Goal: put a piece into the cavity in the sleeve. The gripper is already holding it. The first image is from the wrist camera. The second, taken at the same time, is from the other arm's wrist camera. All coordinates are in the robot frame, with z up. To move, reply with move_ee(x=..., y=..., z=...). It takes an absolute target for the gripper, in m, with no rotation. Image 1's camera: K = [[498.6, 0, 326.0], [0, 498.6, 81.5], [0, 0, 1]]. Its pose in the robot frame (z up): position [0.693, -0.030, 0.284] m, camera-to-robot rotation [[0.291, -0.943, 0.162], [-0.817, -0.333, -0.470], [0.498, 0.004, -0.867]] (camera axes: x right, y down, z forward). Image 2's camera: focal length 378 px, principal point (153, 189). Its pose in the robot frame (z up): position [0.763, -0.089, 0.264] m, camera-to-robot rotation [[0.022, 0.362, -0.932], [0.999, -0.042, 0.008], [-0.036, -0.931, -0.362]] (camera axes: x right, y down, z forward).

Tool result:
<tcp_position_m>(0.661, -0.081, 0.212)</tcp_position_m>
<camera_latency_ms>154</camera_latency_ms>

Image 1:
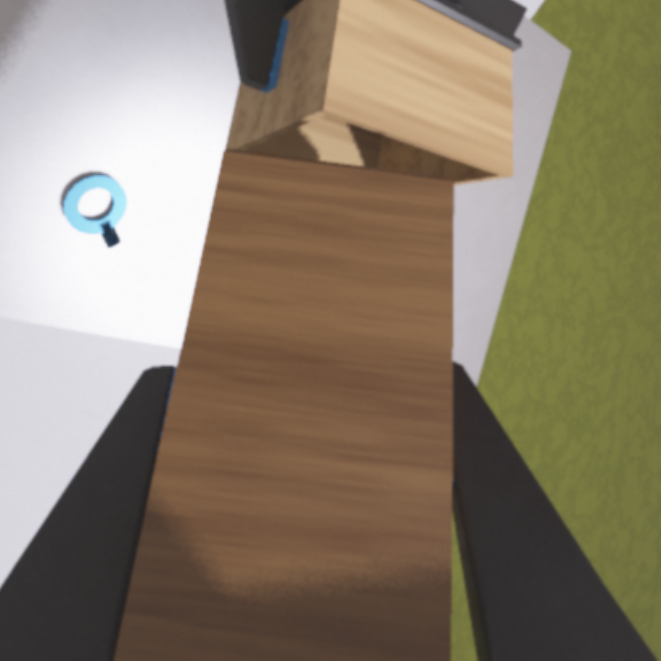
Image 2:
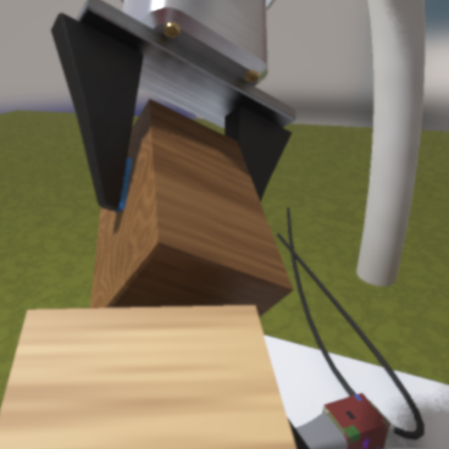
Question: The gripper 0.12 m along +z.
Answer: move_ee(x=0.661, y=-0.081, z=0.332)
